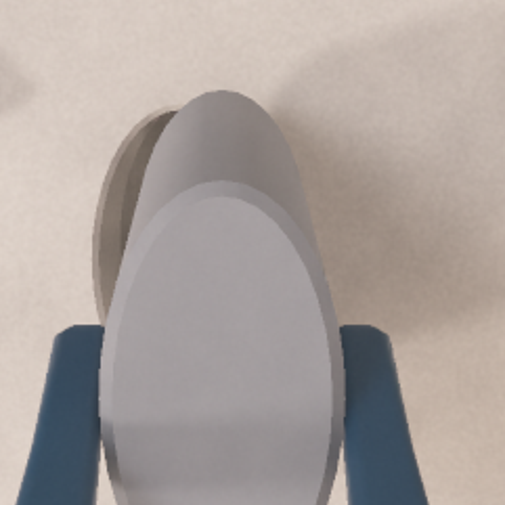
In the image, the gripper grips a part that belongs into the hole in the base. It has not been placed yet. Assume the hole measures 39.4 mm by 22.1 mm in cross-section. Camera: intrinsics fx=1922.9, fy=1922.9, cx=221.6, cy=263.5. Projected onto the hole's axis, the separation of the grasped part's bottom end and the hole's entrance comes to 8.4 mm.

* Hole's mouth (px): (181, 261)
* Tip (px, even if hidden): (222, 243)
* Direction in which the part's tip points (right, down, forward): [0.00, -0.20, 0.98]
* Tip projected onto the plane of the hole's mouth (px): (226, 235)
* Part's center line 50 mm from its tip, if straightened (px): (186, 305)

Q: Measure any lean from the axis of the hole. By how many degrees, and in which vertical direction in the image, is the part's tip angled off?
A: 4° up

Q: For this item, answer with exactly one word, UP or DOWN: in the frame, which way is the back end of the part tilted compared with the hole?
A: DOWN

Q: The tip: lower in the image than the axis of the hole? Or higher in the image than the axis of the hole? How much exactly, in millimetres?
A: Higher, 3 mm

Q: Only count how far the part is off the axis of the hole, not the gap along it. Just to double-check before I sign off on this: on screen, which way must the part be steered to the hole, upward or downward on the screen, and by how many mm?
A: Downward, 3 mm

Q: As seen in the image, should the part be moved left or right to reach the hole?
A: Left

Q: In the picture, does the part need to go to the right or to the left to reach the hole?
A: It needs to go to the left.

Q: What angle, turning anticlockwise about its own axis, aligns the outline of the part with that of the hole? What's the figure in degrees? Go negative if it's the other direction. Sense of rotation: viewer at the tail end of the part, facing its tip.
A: 0
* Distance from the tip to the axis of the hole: 7 mm
